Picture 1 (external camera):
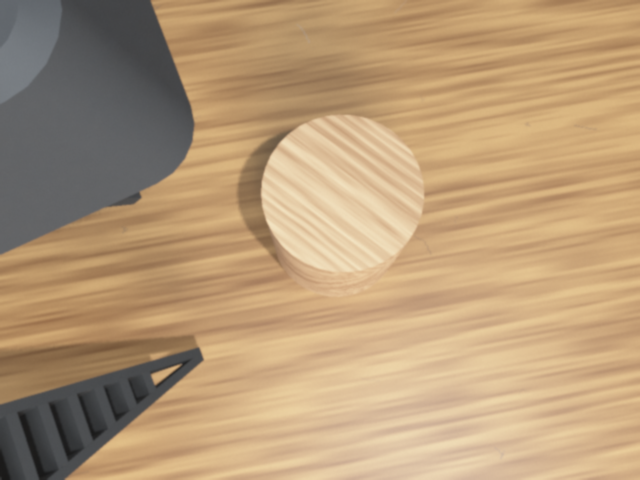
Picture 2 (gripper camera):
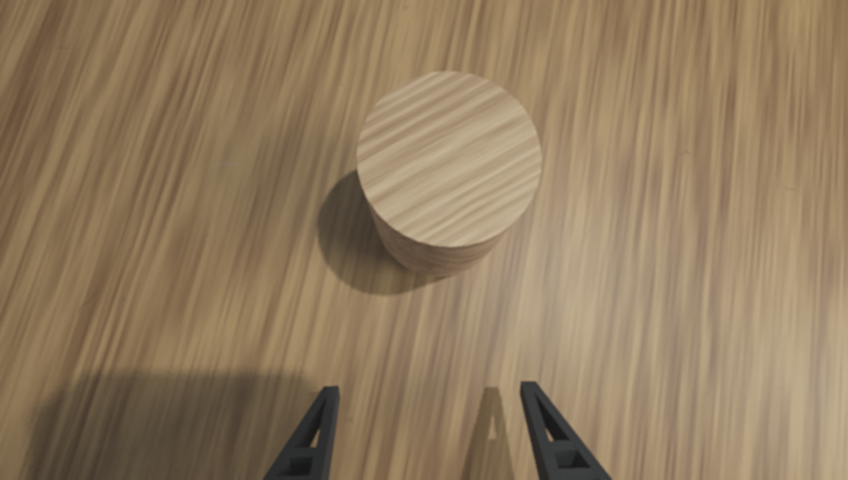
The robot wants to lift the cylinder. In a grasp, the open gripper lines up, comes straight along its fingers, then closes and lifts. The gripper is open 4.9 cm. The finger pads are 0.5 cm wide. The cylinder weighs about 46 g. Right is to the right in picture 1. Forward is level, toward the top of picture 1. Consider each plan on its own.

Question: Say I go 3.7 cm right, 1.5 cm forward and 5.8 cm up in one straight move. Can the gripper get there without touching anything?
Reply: Yes

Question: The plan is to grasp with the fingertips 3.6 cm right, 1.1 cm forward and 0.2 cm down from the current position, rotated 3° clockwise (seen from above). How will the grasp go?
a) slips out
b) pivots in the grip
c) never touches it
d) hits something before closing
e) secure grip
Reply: a

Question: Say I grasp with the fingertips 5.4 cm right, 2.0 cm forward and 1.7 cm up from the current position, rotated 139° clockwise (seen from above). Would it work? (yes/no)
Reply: yes

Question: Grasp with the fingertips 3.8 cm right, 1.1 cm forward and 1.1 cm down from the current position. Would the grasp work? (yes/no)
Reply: no

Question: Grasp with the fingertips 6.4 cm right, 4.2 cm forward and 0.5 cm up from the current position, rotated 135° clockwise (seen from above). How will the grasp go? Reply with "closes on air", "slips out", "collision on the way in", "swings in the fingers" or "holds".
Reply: closes on air

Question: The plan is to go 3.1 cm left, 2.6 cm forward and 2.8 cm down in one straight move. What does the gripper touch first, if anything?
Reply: The table

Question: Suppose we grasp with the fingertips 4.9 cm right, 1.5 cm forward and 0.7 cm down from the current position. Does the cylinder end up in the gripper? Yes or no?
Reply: Yes

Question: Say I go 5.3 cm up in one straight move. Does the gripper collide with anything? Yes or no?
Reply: No

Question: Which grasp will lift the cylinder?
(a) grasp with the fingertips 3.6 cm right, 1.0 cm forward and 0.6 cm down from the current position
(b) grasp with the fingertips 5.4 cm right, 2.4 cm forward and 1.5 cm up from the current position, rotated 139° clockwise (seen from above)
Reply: (b)

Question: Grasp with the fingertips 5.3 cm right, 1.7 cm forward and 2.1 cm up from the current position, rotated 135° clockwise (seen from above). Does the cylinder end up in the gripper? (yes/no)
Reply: yes

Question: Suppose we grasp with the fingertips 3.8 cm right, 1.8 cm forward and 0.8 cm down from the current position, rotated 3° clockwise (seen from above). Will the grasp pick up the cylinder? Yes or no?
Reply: No

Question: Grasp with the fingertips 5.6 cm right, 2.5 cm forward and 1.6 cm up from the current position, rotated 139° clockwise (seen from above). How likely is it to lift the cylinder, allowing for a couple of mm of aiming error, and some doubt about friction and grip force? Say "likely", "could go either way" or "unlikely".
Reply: could go either way
